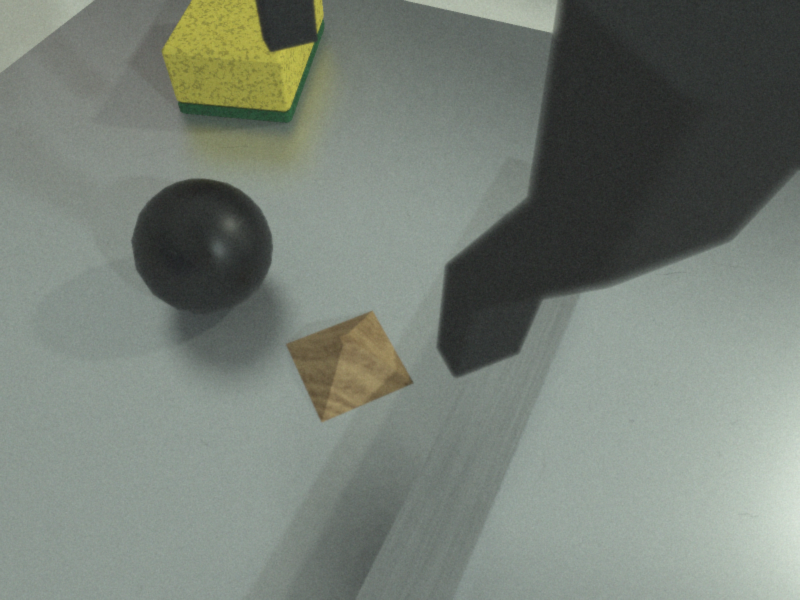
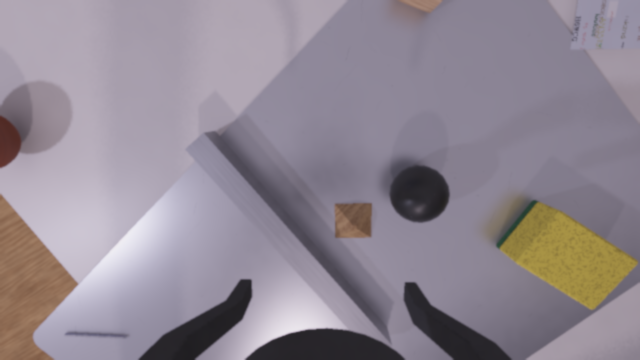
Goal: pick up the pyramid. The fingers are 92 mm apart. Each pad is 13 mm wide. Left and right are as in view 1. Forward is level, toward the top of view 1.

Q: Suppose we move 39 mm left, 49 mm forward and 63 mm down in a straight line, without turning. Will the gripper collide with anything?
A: No.
